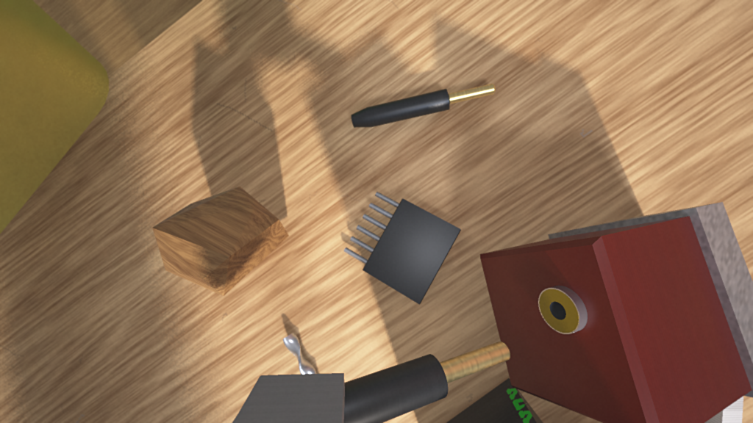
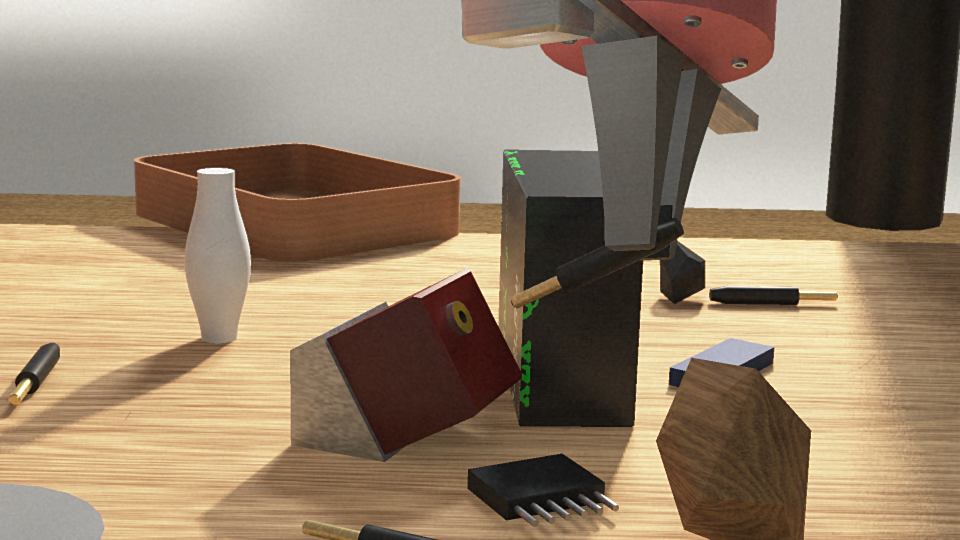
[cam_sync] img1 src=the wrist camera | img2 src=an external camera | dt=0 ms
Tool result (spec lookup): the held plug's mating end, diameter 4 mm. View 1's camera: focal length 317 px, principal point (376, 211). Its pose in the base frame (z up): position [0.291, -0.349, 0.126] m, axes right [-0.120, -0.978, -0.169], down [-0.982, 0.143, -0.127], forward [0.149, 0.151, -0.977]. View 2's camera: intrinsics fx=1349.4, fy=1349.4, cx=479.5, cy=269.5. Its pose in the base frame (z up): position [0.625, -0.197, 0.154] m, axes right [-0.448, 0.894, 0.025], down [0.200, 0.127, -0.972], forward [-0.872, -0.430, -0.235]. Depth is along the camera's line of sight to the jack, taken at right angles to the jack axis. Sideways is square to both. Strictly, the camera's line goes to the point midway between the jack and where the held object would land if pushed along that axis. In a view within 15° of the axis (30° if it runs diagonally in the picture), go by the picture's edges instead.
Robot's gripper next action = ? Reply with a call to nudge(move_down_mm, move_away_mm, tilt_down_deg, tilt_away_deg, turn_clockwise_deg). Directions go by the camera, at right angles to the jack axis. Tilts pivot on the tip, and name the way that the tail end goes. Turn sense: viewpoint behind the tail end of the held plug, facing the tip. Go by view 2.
nudge(-2.8, -5.5, 0, 0, 0)
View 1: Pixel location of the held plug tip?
(505, 350)
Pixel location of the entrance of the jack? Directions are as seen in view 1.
(557, 310)
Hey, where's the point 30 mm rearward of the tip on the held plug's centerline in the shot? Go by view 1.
(381, 395)
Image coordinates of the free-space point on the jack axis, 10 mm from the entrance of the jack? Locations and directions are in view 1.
(525, 321)
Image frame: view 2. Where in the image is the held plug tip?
(513, 303)
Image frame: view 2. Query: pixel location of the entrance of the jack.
(462, 316)
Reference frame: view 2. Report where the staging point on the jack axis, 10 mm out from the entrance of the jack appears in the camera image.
(489, 304)
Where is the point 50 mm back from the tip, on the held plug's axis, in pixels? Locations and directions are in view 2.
(657, 236)
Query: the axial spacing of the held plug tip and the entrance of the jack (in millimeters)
14.8 mm
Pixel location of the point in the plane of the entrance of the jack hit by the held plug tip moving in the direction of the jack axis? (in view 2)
(473, 321)
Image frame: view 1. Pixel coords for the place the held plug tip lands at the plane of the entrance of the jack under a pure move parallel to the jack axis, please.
(553, 332)
